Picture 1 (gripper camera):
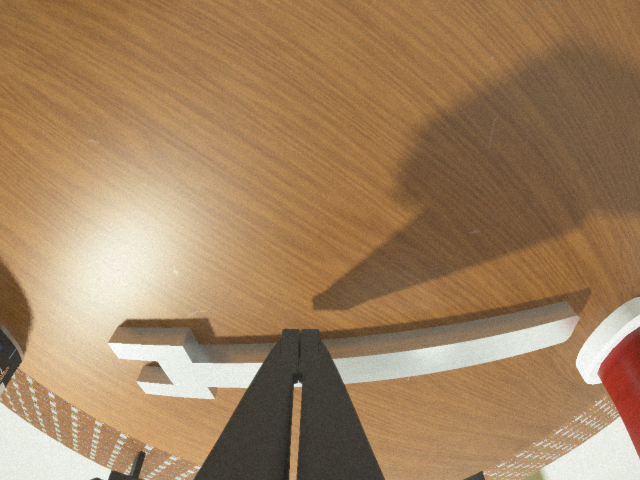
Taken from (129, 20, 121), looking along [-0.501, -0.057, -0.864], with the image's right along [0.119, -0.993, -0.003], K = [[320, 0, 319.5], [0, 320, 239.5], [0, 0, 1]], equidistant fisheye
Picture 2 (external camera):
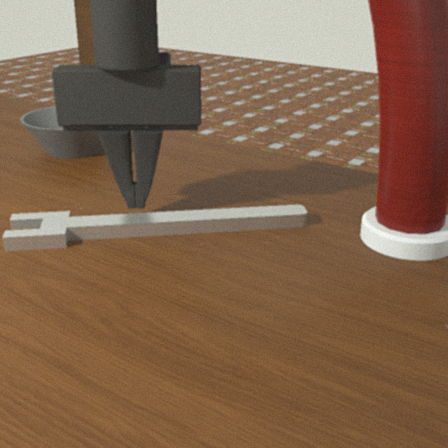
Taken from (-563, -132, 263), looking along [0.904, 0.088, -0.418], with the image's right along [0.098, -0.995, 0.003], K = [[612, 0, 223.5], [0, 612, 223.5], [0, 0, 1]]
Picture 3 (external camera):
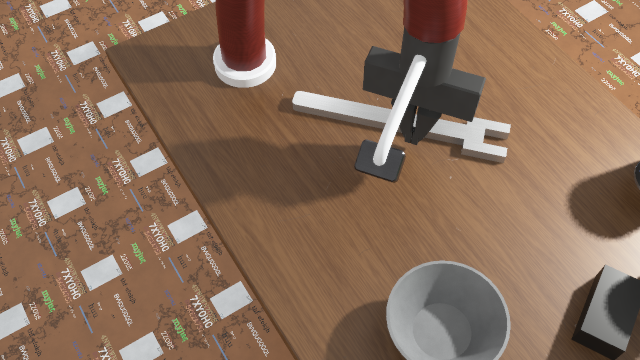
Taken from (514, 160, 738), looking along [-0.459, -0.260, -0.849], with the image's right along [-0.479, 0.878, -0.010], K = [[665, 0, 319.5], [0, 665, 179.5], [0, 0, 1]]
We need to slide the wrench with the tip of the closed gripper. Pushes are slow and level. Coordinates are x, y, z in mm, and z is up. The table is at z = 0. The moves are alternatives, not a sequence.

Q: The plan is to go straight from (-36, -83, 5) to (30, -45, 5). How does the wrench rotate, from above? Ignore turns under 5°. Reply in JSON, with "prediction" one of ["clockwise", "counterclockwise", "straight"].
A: {"prediction": "counterclockwise"}

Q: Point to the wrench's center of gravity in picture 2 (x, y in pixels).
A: (147, 224)

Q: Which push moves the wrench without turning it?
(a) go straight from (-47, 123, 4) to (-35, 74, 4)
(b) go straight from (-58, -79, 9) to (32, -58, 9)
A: (a)

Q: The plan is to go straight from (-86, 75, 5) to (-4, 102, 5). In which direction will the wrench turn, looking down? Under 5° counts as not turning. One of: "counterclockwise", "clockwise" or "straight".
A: clockwise

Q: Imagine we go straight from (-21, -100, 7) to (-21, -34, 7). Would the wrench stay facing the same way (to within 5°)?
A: Yes.

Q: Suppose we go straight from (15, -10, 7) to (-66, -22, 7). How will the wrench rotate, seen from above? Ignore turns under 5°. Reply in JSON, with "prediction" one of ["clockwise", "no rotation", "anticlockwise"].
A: {"prediction": "clockwise"}

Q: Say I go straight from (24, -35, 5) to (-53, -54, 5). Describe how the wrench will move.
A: It slides, and turns clockwise by about 25° (seen from above).

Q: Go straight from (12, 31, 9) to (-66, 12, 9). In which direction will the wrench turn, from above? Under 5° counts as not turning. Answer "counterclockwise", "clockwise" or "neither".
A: counterclockwise
